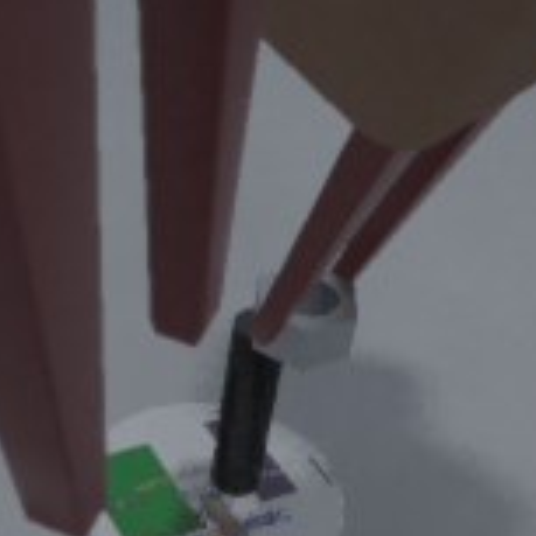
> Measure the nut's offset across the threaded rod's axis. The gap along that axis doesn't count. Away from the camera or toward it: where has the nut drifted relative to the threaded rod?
Toward it

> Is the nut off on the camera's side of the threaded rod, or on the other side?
the camera's side

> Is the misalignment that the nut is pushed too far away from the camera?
No

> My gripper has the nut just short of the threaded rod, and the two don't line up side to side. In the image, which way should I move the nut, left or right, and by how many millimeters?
Left, 10.9 mm
